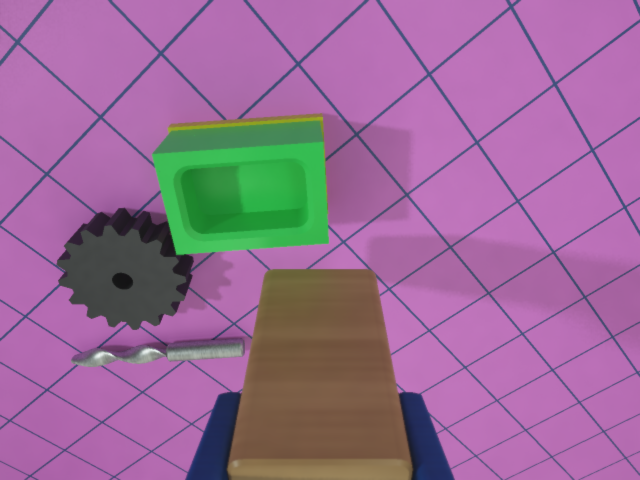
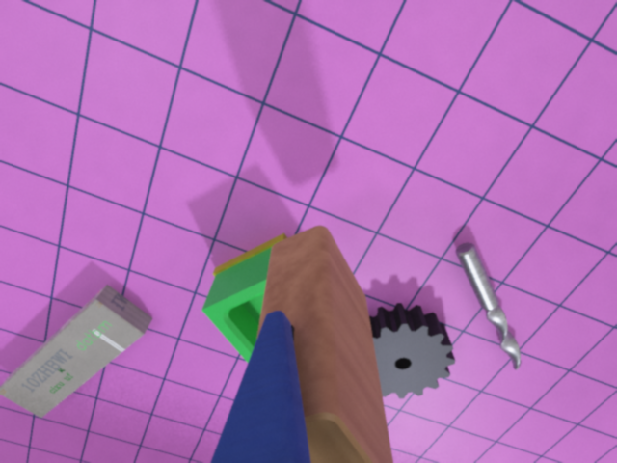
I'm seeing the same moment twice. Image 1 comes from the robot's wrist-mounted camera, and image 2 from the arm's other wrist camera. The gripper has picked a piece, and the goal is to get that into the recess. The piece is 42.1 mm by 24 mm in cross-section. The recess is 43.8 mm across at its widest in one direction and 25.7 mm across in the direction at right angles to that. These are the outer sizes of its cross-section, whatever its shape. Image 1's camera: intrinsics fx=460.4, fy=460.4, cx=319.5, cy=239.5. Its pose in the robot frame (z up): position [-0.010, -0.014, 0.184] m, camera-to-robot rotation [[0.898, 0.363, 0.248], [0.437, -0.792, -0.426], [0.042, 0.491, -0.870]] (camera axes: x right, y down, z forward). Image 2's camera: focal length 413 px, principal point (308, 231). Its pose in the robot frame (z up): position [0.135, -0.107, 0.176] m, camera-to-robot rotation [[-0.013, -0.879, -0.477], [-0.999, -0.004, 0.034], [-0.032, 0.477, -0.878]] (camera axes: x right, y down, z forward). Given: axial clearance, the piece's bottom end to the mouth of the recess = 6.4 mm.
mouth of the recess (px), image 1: (245, 201)
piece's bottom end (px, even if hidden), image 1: (319, 293)
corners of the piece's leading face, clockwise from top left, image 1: (265, 269), (374, 269), (370, 316), (269, 316)
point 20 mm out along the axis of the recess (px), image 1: (239, 227)
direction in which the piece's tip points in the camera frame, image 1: [0.00, -0.49, 0.87]
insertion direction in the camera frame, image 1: [-0.04, -0.49, 0.87]
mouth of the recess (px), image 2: (273, 337)
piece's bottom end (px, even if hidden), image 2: (320, 274)
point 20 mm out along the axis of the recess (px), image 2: (268, 371)
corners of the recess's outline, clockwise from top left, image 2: (223, 314), (271, 292), (321, 358), (275, 376)
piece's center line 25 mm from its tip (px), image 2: (321, 317)
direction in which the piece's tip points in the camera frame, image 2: [0.01, -0.51, 0.86]
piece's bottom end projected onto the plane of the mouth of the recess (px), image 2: (320, 265)
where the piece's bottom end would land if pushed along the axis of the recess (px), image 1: (319, 284)

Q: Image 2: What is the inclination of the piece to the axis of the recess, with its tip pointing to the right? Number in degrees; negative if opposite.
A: -1

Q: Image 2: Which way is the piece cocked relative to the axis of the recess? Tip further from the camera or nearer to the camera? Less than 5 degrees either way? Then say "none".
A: none

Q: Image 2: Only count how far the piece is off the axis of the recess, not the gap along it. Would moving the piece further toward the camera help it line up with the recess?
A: No

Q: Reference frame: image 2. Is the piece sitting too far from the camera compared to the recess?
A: No

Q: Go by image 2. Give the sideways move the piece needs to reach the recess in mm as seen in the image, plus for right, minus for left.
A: -17 mm

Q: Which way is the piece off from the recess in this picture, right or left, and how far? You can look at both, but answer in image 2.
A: Right, 17 mm

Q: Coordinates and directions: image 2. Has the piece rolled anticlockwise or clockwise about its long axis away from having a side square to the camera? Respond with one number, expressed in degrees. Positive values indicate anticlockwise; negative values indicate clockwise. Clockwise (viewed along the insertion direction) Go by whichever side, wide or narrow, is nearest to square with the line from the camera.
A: 25

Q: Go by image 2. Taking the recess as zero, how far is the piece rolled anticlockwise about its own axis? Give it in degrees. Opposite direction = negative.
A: -3

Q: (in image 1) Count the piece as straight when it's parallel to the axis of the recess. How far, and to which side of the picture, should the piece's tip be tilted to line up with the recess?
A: 2° to the left

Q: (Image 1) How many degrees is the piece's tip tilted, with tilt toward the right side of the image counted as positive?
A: 2°
